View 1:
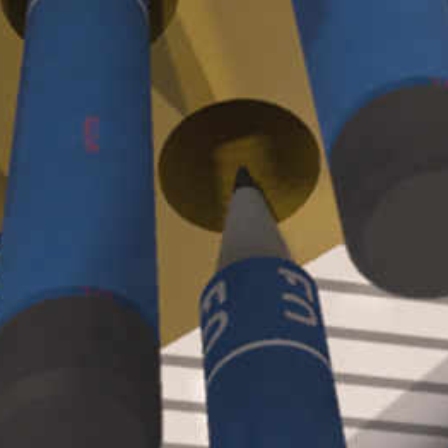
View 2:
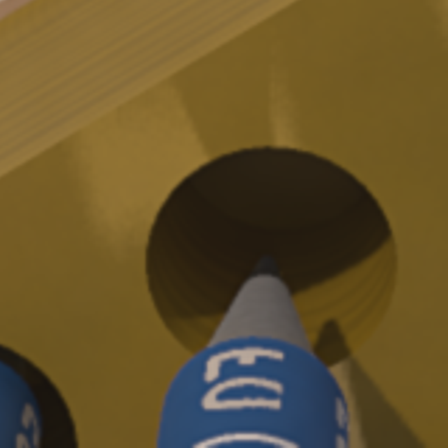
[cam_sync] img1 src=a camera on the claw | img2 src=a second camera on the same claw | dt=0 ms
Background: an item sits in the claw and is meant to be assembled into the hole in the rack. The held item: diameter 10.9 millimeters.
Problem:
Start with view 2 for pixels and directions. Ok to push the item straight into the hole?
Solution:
Yes. It's lined up and straight, so slide it straight in.
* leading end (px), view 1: [242, 170]
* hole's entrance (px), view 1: [239, 168]
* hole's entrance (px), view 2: [271, 264]
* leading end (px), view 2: [267, 263]
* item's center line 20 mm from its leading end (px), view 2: [256, 408]
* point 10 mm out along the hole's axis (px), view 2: [266, 332]
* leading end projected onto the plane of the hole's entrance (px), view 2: [267, 262]
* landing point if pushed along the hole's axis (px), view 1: [242, 169]
